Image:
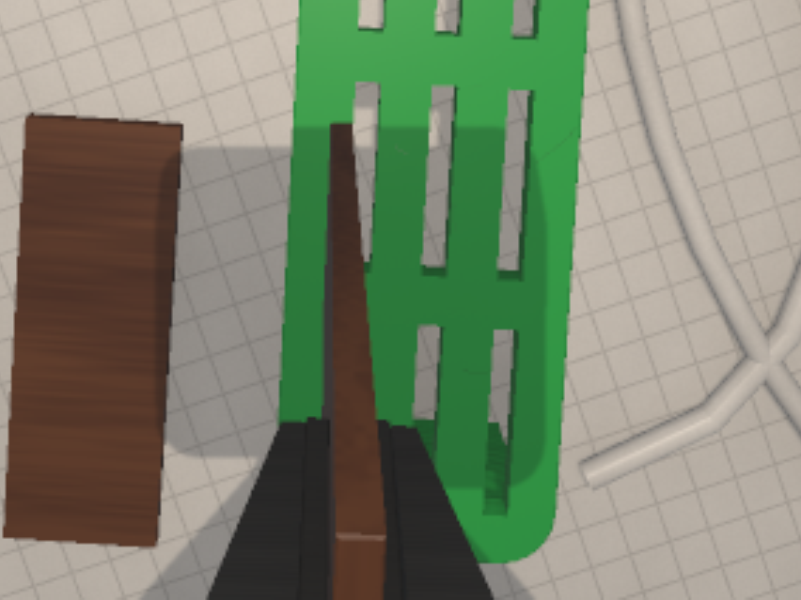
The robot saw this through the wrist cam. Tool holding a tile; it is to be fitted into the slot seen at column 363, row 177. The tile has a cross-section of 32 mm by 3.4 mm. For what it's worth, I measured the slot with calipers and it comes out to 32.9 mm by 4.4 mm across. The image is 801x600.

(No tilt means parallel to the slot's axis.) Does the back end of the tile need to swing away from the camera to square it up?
No

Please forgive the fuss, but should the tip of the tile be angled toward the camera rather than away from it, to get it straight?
No

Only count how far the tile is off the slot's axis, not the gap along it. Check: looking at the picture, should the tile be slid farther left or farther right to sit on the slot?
Farther right

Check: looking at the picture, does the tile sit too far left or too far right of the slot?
Too far left

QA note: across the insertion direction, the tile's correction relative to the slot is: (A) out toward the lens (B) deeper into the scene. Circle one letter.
A

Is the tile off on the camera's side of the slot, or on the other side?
the other side
